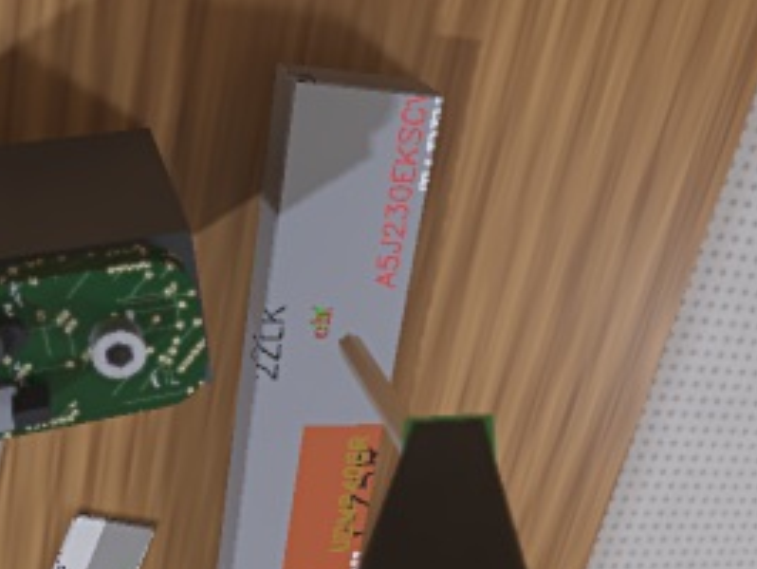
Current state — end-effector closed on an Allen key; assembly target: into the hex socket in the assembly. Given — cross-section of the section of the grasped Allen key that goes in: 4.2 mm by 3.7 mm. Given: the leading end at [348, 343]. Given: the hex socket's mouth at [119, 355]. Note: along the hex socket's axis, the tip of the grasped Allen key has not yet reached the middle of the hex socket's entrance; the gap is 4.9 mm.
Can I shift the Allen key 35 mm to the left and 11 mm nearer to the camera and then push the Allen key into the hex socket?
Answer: No. Turn the Allen key 2° clockwise, as seen from its rear end. Then make that move, and guide it straight in.
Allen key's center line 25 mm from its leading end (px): [394, 414]
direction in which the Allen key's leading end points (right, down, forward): [-0.35, -0.41, 0.84]
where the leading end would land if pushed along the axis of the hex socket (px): [341, 331]
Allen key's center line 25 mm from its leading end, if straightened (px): [394, 418]
